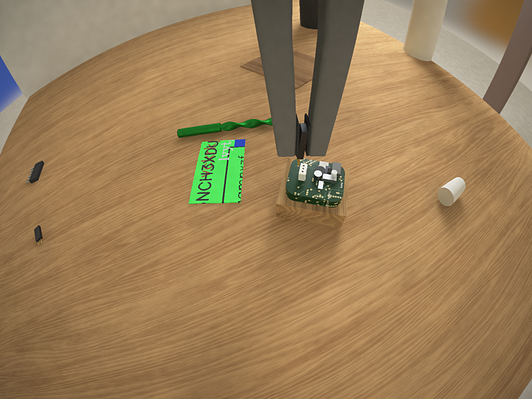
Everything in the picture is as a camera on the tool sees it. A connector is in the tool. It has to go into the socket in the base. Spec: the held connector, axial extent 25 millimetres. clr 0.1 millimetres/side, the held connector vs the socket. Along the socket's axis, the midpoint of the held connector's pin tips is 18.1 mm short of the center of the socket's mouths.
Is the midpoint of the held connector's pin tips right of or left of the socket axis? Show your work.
Leading end at [297, 162], socket at [303, 168]
Gap along the axis ≈ 18.1 mm
Pushed straight in, it lands at [296, 180]
Its miss has a component of 5.6 px left
Scale that way ≈ 1.51 px/mm
Offset = 5.6 / 1.51 = 3.7 mm
Answer: Left
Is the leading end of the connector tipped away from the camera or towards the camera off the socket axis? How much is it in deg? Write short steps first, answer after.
If it were straight, the connector would be seen about 41° from end-on
It's seen about 48° from end-on
Its upper end leans 48 - 41 = 7° away from the camera, so its leading end points towards the camera
Answer: 7° towards
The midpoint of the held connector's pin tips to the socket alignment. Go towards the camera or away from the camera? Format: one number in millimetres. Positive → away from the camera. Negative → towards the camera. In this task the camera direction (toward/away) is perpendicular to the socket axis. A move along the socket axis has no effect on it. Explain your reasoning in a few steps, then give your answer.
Leading end at [297, 162], socket at [303, 168]
Gap along the axis ≈ 18.1 mm
Pushed straight in, it lands at [296, 180]
Its miss has a component of 12.7 px towards the camera
Scale that way ≈ 1.19 px/mm
Offset = 12.7 / 1.19 = 10.7 mm
Answer: 10.7
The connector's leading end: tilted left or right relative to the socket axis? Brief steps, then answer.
Leading end at [297, 162]
20 mm back along its center line: [302, 135]
If it were straight, that would be at [299, 137]
The difference has a component of 3.0 px right
At about 1.87 px/mm, that's 3.0 / 1.87 = 1.6 mm
Its upper end leans asin(1.6 / 20) = 5° that way, so its leading end points left
Answer: Left
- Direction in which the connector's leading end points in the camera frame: [-0.04, 0.62, 0.78]
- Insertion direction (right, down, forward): [0.06, 0.54, 0.84]
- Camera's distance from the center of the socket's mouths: 16.9 cm
